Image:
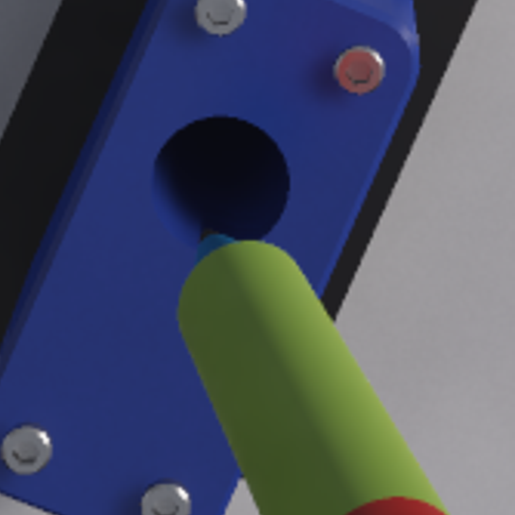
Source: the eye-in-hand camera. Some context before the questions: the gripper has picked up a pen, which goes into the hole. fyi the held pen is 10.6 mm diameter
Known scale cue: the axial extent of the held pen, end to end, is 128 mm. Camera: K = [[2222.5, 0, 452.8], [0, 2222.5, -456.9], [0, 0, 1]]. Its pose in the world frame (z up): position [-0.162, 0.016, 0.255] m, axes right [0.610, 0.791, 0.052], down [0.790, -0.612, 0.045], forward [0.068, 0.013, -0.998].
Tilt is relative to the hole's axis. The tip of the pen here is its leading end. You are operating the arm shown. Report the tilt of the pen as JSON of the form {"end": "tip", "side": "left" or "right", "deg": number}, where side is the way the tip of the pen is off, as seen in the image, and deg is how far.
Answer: {"end": "tip", "side": "left", "deg": 13}
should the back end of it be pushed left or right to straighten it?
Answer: left
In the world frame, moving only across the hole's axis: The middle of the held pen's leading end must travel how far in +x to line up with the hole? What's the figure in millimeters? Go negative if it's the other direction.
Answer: -0.7
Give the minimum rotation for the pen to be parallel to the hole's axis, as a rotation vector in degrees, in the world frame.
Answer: [11, -8, 0]
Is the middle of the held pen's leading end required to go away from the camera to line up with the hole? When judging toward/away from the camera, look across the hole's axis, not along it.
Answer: no
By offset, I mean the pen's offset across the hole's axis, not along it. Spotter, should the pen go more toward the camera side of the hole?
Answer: Yes
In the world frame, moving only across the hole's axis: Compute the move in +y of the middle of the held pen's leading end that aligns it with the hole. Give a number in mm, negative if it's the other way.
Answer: 1.4
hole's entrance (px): [220, 184]
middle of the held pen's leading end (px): [206, 235]
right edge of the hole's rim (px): [288, 194]
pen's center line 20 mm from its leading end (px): [251, 322]
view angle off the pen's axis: 22 degrees
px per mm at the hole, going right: 10.9
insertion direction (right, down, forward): [-0.05, -0.05, 1.00]
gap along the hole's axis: 9.4 mm
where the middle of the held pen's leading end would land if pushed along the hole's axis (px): [212, 199]
